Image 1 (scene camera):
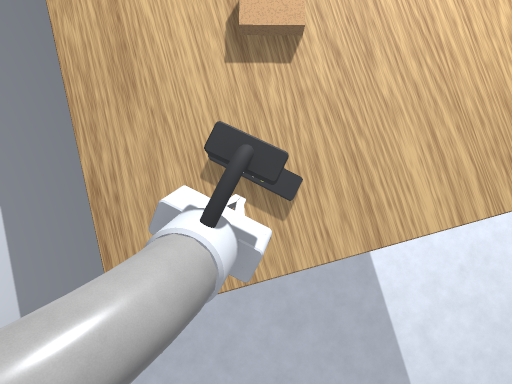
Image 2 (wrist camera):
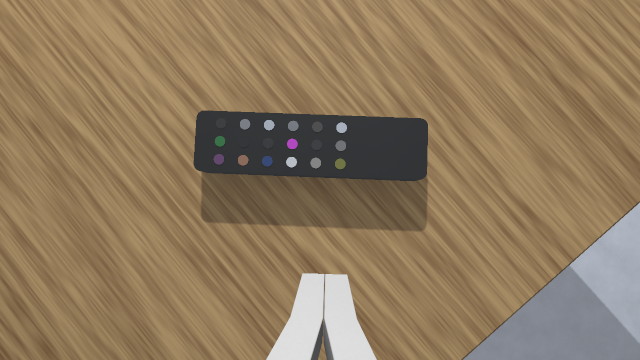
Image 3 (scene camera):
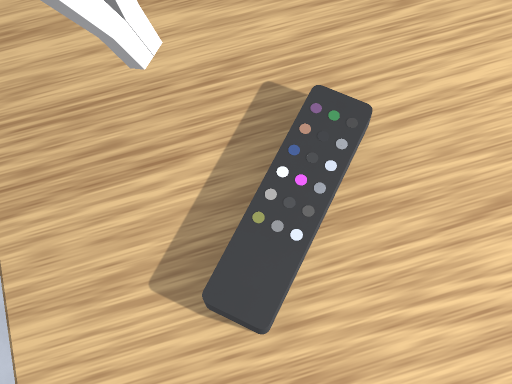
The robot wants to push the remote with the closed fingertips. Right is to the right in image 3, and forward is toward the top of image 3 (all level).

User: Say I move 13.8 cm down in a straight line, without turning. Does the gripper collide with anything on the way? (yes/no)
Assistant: yes
